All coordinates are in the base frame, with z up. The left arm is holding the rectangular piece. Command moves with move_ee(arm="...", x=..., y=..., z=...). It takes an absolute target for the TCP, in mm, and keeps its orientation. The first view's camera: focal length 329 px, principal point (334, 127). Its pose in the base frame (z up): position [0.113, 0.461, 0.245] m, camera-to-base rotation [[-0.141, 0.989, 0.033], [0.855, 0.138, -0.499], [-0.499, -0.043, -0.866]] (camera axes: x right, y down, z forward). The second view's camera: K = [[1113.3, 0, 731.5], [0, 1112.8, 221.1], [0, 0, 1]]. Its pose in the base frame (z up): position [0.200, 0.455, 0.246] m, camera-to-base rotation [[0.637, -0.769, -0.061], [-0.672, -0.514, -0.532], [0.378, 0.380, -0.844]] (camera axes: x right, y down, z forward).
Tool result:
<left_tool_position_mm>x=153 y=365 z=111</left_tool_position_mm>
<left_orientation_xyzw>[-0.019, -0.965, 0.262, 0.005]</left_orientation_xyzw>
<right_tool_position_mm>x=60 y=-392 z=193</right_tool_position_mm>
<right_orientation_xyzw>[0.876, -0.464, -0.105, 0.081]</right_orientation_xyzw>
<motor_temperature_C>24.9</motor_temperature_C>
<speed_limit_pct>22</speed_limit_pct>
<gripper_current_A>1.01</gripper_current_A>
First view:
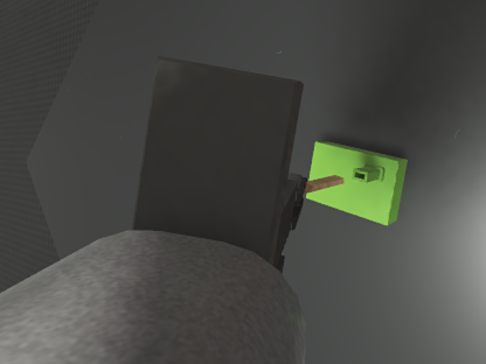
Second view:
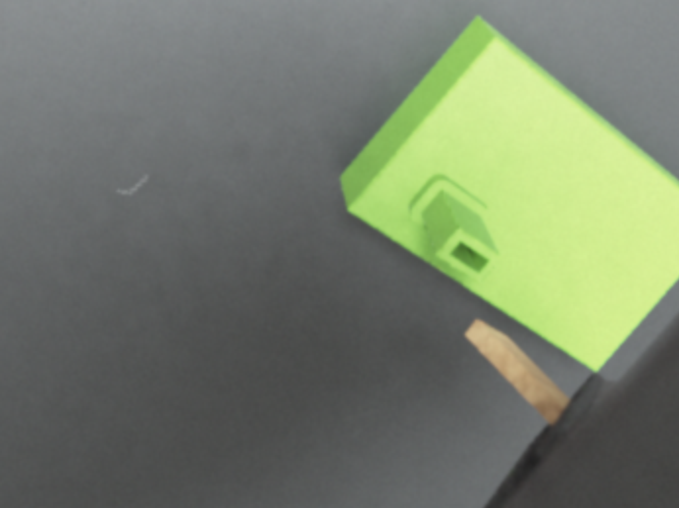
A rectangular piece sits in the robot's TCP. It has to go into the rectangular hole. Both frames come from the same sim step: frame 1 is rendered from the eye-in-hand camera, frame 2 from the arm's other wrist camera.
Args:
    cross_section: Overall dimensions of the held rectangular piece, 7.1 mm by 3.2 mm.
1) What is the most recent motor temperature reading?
24.9 C
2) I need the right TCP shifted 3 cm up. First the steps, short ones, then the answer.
Now at x=60 y=-392 z=193
Move by x=0 y=0 z=30
x: 60 + 0 = 60
y: -392 + 0 = -392
z: 193 + 30 = 223
Answer: move_ee(arm="right", x=60, y=-392, z=223)
